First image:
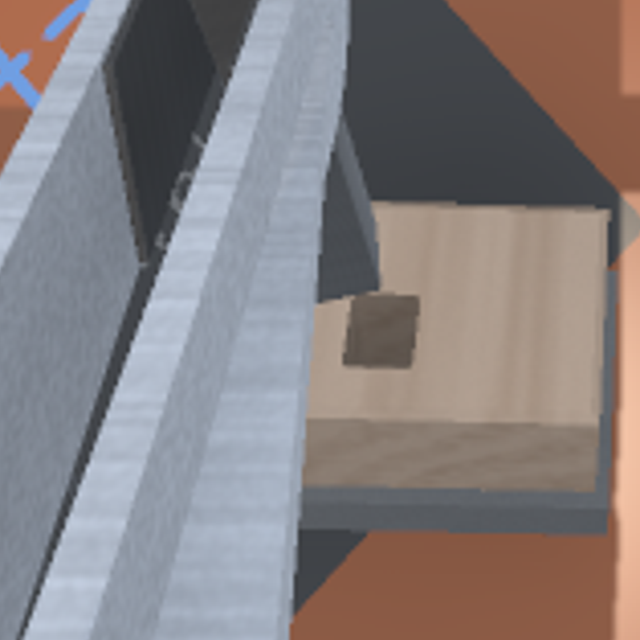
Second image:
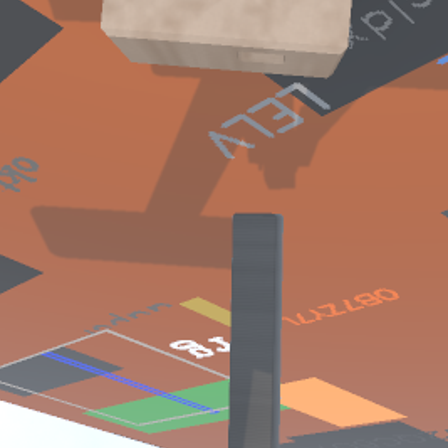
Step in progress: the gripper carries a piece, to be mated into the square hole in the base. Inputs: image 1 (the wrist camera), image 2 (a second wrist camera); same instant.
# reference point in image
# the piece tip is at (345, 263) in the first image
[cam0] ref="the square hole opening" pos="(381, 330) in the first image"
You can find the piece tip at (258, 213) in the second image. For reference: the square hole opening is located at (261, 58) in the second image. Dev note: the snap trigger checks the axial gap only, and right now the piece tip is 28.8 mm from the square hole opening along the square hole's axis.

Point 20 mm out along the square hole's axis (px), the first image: (372, 263)
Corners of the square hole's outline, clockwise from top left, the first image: (352, 293), (421, 295), (412, 369), (341, 367)
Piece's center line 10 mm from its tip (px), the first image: (332, 226)
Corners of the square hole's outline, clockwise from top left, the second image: (236, 51), (285, 55), (284, 64), (238, 60)
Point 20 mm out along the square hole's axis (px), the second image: (251, 164)
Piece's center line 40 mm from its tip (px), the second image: (254, 437)
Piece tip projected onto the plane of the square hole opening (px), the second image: (272, 54)
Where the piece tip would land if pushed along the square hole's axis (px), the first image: (361, 361)
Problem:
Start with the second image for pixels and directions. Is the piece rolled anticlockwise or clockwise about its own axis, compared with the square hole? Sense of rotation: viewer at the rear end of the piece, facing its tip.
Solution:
Anticlockwise
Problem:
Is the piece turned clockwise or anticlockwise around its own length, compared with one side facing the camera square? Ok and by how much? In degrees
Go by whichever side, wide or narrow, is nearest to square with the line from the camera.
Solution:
Anticlockwise, 12°
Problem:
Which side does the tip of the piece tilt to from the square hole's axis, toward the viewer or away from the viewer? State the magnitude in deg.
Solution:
Away, 1°
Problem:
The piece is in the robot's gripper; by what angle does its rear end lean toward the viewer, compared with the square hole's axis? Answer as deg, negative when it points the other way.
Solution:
1
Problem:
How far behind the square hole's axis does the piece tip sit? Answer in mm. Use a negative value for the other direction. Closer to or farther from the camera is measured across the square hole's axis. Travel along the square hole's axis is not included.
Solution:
-4
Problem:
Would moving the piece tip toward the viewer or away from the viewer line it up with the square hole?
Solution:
Away
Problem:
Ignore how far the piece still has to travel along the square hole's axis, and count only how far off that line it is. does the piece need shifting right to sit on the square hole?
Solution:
no
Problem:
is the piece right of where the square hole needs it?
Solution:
yes
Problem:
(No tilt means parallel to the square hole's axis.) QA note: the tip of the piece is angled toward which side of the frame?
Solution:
Left
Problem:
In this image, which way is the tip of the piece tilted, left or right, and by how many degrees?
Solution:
Left, 4 degrees
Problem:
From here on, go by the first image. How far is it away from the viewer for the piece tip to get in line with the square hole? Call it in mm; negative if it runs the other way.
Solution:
3
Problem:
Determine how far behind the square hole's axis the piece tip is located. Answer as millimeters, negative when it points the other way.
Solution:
-3
